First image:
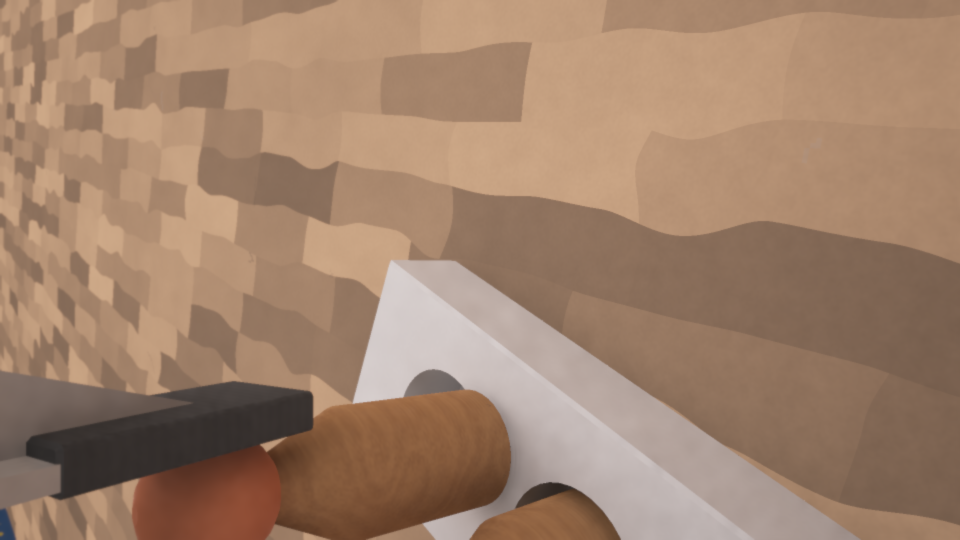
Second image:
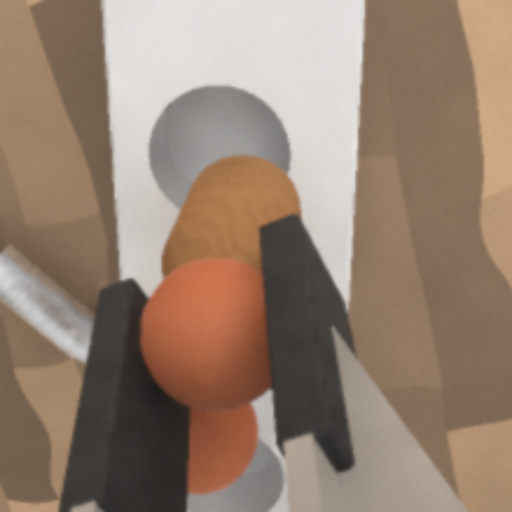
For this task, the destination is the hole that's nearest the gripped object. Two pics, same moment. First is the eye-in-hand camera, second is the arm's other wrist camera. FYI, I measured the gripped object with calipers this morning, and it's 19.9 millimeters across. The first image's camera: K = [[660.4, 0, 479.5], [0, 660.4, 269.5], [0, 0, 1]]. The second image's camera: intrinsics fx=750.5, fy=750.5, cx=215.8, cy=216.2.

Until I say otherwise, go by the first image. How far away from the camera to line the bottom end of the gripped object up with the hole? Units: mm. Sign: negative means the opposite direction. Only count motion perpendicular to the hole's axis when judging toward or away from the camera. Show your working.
The first image: leading end at [473, 446], hole at [437, 435]
The second image: leading end at [243, 209], hole at [218, 156]
Let g be the gap along the axis, d the offset away from the first image's camera, and s the offset downward in the first image
s ≈ 3.4 mm
In the first image it looks -5.7 mm out along the axis: 0.79 g + 0.61 d - 0.01 s = -5.7
In the second image it looks 7.5 mm across the axis (right is positive): -0.91 d - 0.42 s = 7.5
Solving: g = 0.4 mm, d = -9.8 mm
Answer: 9.8
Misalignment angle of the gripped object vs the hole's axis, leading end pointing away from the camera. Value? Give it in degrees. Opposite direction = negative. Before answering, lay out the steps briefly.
If it were straight, the gripped object would be seen about 50° from end-on
It's seen about 50° from end-on
Its rear end leans 50 - 50 = 0°
Answer: 0
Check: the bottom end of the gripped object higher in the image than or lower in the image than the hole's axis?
lower
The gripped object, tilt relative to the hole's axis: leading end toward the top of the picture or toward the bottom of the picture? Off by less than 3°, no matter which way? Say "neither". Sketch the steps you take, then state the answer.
Leading end at [473, 446]
50 mm back along its center line: [171, 507]
If it were straight, that would be at [174, 520]
The difference has a component of 12.8 px toward the top of the picture
At about 8.36 px/mm, that's 12.8 / 8.36 = 1.5 mm
Its rear end leans asin(1.5 / 50) = 2° that way, so its leading end points toward the bottom of the picture
Answer: neither
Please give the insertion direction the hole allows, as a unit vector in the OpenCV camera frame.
[0.73, 0.00, 0.68]
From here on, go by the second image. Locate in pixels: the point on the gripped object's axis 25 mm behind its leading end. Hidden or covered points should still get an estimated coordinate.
[231, 265]
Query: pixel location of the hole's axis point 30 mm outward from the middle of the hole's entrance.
[193, 219]
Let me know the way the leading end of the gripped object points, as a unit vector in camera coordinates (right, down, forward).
[0.11, -0.33, 0.94]
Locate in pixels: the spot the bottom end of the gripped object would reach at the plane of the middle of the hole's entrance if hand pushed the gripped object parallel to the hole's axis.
[243, 208]
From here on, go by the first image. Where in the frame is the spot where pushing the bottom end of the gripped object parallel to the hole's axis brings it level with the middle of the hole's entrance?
[475, 446]
